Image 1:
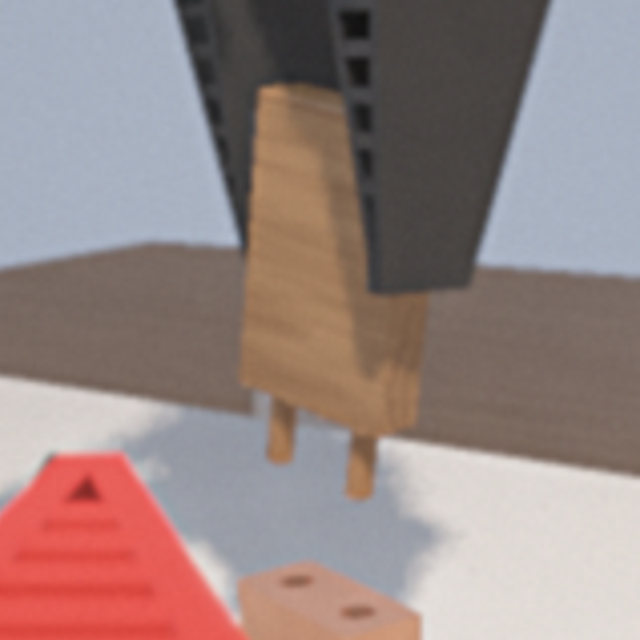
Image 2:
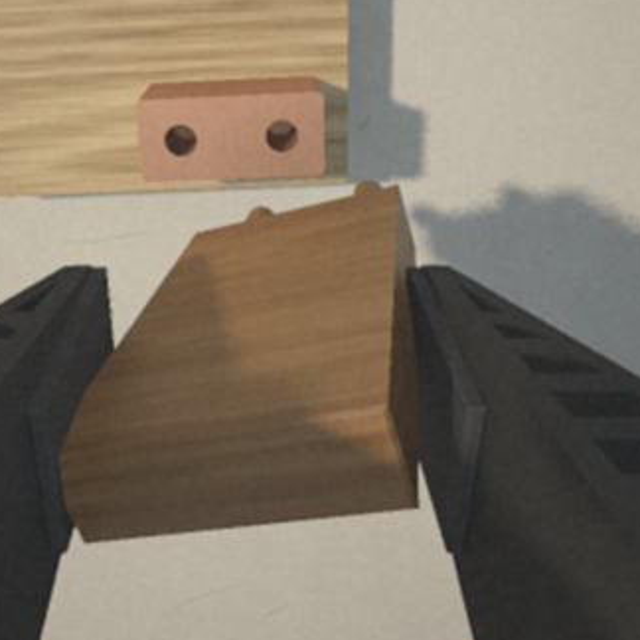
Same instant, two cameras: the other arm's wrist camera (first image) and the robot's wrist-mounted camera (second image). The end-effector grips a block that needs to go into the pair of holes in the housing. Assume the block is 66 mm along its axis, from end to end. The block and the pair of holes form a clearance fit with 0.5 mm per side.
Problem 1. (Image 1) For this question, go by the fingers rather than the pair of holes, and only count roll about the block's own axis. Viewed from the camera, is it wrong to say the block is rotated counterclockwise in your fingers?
No
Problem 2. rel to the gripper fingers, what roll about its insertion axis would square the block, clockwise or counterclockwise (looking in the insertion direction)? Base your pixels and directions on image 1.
clockwise
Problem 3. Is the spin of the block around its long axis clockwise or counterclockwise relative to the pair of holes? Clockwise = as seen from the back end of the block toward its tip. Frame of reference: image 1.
Counterclockwise
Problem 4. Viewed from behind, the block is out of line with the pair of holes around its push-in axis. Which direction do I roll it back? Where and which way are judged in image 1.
Clockwise
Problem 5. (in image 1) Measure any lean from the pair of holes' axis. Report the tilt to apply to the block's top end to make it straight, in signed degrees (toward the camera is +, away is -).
-9°
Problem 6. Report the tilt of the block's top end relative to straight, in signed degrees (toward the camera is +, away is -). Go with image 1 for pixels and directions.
+9°
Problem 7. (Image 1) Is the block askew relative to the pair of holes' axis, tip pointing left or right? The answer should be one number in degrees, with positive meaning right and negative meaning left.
-7
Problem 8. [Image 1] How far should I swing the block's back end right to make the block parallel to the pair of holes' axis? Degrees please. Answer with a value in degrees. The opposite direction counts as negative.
-7
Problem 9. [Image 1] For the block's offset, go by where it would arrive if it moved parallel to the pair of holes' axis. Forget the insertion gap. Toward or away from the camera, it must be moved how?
Toward the camera
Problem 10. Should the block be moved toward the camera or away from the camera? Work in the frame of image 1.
toward the camera
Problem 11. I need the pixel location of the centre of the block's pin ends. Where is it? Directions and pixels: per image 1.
(318, 478)
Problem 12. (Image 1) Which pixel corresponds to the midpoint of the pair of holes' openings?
(326, 596)
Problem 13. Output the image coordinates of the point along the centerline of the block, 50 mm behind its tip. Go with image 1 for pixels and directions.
(343, 199)
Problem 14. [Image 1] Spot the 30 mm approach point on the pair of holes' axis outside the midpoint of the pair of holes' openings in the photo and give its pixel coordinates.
(319, 419)
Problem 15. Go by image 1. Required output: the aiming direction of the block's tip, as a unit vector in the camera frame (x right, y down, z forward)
[-0.10, 0.94, 0.33]
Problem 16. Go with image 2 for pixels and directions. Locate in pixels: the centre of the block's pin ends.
(314, 206)
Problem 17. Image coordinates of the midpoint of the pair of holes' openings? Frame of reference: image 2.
(231, 138)
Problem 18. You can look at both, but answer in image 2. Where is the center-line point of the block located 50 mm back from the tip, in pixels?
(255, 378)
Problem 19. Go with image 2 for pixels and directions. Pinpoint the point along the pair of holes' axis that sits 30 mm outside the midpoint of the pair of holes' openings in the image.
(224, 190)
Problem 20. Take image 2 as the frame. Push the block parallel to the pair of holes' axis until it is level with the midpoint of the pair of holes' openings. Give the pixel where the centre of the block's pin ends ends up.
(308, 178)
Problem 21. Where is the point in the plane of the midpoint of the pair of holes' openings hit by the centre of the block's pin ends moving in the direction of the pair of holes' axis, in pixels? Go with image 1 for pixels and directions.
(321, 563)
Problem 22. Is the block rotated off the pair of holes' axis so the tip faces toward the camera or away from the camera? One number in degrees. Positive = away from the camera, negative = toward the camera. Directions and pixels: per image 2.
-1
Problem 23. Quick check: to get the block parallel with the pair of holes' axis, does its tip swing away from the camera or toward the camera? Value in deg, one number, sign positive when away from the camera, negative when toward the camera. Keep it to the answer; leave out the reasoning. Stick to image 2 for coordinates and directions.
1
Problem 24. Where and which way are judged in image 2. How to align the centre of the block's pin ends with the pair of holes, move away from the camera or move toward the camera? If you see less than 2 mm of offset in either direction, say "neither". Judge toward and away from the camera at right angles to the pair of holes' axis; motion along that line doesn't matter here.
Toward
